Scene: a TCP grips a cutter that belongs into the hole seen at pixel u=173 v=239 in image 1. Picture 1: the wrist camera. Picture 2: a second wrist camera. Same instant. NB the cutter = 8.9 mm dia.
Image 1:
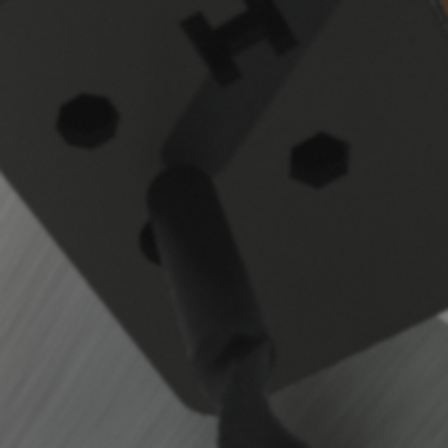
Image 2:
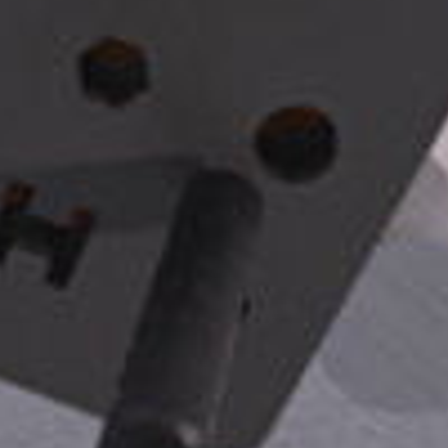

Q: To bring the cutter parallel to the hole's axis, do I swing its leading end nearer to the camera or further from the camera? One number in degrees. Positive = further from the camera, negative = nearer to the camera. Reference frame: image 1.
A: -10

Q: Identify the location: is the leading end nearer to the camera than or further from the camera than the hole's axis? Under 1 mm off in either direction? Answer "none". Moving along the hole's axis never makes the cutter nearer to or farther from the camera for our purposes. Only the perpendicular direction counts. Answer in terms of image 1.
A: nearer

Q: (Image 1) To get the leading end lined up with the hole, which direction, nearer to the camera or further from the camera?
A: further

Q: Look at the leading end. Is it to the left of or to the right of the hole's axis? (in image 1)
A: right

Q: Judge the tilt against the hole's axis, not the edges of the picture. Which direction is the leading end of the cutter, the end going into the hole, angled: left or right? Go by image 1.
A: left

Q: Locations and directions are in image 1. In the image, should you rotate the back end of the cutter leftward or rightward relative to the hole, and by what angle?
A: Leftward, 4°
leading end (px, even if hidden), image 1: (179, 194)
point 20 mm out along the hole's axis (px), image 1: (186, 332)
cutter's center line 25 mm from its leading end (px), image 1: (207, 280)
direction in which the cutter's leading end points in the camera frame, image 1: [-0.03, -0.54, 0.84]
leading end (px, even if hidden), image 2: (222, 201)
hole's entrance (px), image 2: (295, 144)
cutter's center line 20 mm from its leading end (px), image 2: (195, 297)
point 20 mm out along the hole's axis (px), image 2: (315, 221)
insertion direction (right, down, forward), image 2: [0.14, -0.39, 0.91]
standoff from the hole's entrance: 0.37 cm
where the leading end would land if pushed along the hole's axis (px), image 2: (221, 188)
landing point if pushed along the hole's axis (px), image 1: (177, 178)

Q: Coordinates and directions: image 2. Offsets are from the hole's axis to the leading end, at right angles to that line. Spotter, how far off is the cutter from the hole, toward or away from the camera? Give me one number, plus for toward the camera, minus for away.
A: -3.6 mm

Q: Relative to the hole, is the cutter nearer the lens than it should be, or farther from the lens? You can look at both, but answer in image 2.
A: Farther

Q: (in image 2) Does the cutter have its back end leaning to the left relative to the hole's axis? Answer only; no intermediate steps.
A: yes

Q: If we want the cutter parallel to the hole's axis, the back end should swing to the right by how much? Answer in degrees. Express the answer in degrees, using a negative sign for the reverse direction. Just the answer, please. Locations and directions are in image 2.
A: 11

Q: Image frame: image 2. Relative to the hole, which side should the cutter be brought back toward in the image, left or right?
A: Right

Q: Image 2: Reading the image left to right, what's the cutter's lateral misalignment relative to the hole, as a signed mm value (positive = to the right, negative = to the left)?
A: -8.7 mm
